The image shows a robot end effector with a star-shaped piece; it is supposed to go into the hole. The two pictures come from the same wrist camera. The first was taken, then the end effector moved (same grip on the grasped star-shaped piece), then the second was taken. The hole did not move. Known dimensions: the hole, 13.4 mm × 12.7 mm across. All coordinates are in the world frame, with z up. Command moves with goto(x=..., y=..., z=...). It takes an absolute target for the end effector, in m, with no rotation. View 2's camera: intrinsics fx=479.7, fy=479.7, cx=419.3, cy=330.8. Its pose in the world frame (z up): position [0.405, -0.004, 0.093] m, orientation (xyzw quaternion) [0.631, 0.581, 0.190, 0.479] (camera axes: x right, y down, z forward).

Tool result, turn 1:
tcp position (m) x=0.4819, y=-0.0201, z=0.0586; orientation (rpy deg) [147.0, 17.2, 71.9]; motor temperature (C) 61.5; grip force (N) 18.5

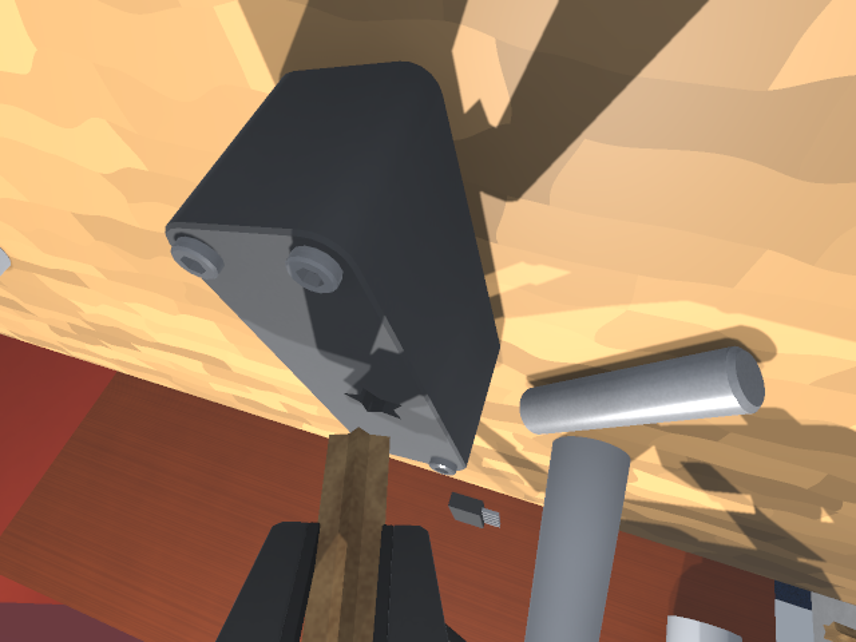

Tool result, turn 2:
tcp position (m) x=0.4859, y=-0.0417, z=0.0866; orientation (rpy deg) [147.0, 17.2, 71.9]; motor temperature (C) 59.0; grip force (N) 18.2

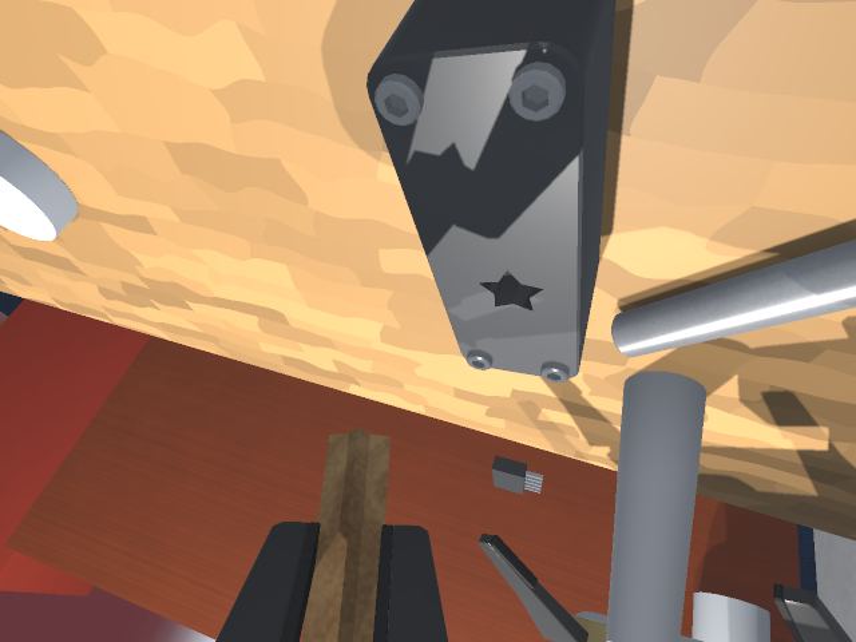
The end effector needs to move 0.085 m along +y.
goto(x=0.4859, y=0.0433, z=0.0866)
